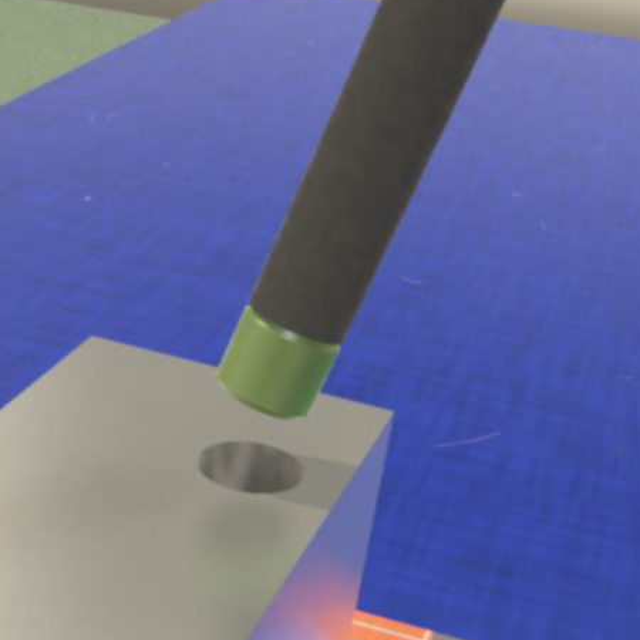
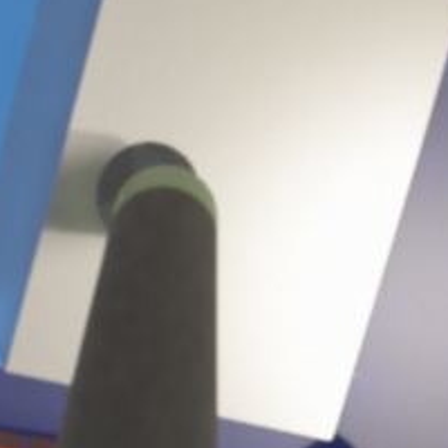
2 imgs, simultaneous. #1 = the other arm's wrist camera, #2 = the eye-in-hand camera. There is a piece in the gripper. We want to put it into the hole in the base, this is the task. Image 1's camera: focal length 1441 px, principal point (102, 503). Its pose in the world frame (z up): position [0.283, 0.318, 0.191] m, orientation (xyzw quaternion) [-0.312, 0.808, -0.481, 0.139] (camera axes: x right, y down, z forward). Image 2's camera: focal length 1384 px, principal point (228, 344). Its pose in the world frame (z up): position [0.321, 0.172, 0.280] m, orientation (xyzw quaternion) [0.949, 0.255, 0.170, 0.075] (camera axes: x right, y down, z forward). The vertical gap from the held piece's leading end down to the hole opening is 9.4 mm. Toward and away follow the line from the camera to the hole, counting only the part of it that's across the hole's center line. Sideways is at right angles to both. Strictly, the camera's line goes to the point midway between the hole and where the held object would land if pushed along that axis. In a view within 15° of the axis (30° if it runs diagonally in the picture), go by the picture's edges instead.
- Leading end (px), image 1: (260, 399)
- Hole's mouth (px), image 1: (250, 466)
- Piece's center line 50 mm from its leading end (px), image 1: (434, 18)
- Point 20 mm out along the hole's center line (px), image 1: (270, 325)
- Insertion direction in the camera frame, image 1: [-0.07, 0.86, 0.50]
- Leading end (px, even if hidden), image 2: (166, 213)
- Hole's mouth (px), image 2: (148, 195)
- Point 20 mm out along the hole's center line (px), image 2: (188, 217)
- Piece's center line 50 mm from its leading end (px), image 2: (147, 367)
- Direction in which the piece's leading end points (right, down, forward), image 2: [-0.01, -0.37, 0.93]
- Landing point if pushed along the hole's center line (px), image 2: (149, 203)
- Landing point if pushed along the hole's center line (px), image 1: (250, 462)
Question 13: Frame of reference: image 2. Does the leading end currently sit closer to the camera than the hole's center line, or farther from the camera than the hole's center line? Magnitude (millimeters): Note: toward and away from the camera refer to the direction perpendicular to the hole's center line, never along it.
Farther, 0.6 mm
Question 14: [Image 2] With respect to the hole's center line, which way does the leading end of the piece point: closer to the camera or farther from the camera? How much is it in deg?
Farther, 10 degrees
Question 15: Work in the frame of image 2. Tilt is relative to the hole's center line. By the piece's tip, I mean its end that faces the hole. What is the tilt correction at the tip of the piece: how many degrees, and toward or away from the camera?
10° toward the camera
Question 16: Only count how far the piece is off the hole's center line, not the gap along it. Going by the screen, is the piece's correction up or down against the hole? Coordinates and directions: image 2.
The correction is up on the screen.
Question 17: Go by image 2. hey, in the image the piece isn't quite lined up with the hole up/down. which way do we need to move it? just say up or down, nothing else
up
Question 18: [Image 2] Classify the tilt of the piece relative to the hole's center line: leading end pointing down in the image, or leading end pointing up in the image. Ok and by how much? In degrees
Up, 15 degrees
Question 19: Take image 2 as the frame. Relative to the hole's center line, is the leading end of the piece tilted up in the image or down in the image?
Up
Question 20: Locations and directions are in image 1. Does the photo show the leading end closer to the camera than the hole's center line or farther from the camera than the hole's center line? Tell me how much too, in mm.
Farther, 1.1 mm
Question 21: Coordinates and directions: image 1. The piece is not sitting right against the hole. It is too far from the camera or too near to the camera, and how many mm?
Too far from the camera, by 1.1 mm.
